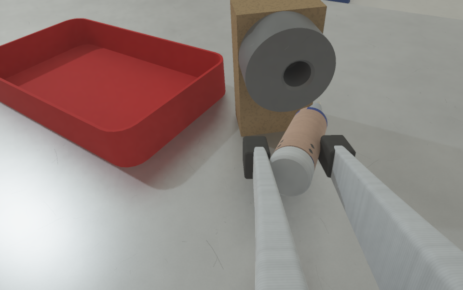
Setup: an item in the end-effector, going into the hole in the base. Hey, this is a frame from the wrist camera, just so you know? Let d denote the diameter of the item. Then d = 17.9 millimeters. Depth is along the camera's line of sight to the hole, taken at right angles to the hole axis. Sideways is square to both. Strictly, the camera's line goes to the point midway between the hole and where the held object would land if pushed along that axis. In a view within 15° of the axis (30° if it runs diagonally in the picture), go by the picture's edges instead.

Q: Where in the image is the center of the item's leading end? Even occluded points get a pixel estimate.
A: (318, 102)
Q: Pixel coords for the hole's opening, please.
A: (298, 75)
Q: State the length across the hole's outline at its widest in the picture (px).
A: 30 px
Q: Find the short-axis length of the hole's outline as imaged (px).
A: 23 px
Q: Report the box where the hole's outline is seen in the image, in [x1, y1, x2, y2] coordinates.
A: [284, 62, 312, 88]
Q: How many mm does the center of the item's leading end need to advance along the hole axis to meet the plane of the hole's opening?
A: 19 mm
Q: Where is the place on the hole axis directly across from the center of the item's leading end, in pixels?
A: (306, 90)
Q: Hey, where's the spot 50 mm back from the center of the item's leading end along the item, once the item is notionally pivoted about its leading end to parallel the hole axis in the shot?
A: (351, 157)
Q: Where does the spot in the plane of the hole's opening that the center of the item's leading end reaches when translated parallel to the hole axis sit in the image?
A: (309, 87)
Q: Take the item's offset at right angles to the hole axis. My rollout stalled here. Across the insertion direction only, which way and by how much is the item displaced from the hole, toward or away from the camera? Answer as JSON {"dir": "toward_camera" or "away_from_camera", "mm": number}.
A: {"dir": "away_from_camera", "mm": 13}
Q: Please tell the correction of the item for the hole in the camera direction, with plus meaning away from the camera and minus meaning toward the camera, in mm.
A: -13 mm
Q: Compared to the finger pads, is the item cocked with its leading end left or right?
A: Right
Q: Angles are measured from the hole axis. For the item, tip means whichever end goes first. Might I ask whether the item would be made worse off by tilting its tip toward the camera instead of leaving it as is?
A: No
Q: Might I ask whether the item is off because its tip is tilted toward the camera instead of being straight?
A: No
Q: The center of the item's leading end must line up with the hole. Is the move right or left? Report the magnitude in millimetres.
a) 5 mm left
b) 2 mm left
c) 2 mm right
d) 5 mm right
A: b
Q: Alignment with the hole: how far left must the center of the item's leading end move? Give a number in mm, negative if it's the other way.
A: 2
